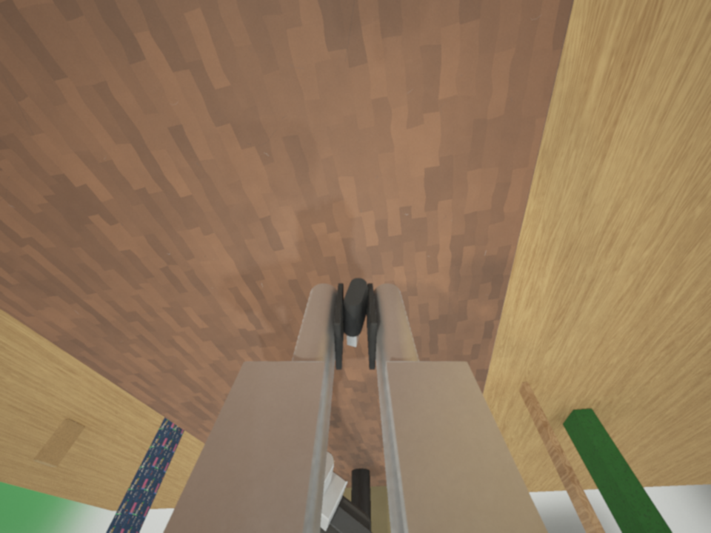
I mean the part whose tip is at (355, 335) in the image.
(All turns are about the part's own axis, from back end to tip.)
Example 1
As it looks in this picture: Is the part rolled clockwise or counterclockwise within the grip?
Clockwise

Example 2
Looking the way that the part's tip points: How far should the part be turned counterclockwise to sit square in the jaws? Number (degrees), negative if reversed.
+16
